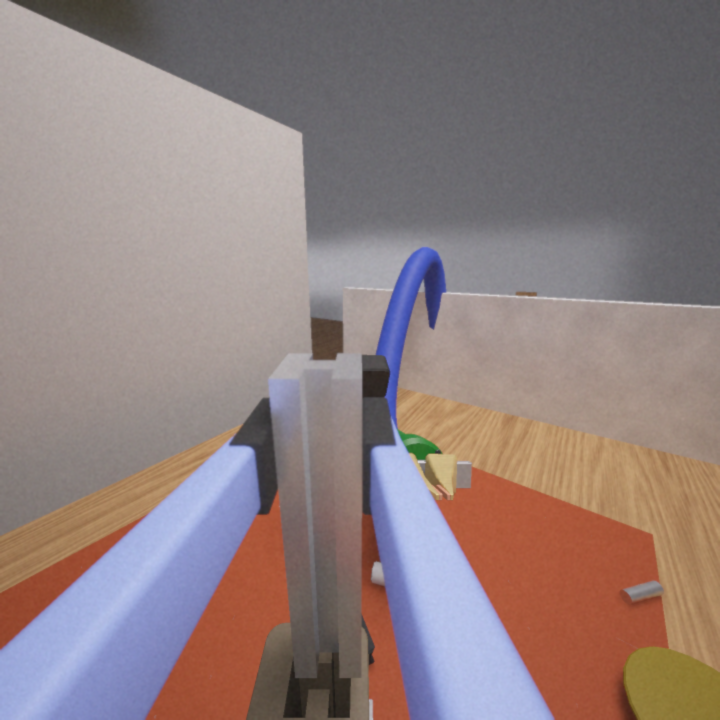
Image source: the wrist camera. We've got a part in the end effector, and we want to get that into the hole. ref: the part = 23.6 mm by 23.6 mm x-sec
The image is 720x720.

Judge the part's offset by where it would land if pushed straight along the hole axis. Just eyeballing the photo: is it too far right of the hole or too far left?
It's too far right.
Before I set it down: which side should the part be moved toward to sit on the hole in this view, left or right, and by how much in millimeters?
Left, 4.8 millimeters
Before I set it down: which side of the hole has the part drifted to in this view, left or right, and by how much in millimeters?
Right, 4.8 millimeters
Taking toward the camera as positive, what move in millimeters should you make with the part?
3.8 mm
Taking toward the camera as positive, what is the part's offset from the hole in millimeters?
-3.8 mm
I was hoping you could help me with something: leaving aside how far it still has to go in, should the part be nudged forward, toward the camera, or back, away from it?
forward
